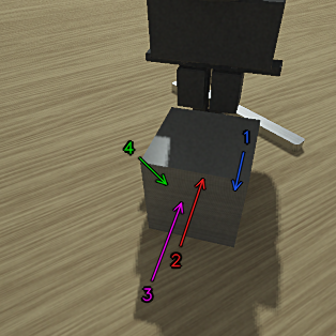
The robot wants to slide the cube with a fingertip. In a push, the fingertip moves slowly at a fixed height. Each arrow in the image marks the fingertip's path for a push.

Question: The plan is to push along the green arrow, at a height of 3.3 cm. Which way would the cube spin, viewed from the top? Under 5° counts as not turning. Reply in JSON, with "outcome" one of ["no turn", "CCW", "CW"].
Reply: {"outcome": "CCW"}
